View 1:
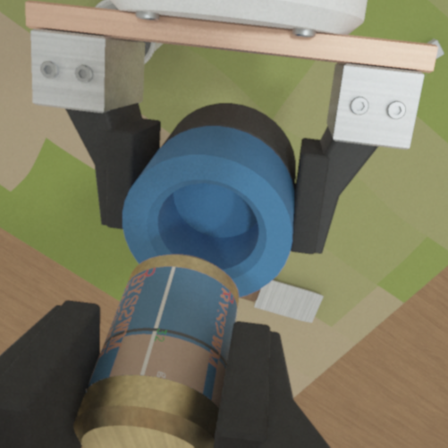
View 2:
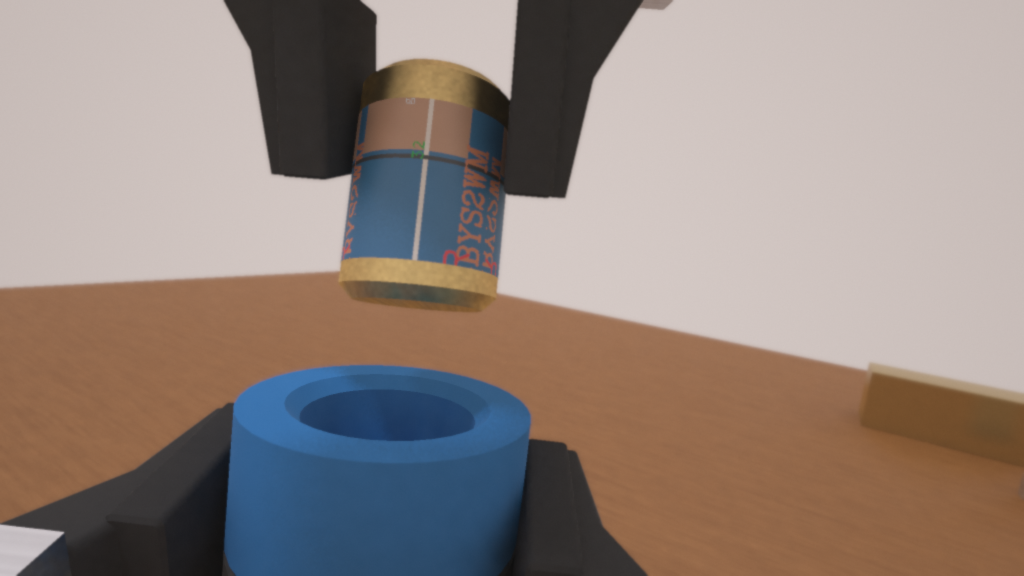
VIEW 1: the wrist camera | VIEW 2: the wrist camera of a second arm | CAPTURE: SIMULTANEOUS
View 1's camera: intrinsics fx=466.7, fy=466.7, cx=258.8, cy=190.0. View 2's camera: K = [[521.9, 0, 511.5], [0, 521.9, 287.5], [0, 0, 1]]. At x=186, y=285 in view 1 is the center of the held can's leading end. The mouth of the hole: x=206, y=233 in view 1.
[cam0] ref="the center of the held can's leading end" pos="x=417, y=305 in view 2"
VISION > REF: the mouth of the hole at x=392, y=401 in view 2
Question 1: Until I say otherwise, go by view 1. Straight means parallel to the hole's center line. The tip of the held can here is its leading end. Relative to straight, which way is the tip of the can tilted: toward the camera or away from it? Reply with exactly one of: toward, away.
toward
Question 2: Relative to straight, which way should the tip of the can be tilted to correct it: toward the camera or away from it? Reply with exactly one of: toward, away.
away
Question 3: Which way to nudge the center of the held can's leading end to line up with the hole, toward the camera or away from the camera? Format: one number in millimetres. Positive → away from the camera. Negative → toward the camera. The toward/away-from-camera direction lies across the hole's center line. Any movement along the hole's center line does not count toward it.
-5
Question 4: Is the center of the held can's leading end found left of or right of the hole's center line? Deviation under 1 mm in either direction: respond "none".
none
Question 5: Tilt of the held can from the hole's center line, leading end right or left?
left
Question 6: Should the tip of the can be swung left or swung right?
It should be swung right.
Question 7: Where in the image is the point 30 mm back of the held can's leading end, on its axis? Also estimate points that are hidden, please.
x=148, y=429
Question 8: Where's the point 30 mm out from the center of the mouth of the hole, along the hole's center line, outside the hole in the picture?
x=173, y=325
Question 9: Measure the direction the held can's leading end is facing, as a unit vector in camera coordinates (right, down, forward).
[0.08, -0.64, 0.77]
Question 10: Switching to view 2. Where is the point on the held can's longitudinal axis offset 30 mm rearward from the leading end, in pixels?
x=438, y=115
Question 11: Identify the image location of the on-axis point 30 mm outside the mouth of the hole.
x=412, y=191
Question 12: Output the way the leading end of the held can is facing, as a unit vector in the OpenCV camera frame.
[-0.09, 0.99, -0.11]
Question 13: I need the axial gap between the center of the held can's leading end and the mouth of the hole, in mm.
14 mm
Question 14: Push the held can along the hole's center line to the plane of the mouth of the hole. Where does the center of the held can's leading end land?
x=408, y=393
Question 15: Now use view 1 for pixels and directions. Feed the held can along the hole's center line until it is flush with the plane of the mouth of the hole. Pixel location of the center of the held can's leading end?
x=199, y=248
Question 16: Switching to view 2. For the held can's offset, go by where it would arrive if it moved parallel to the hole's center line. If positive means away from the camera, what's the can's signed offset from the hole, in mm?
+4 mm
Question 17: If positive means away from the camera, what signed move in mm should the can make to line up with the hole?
-4 mm
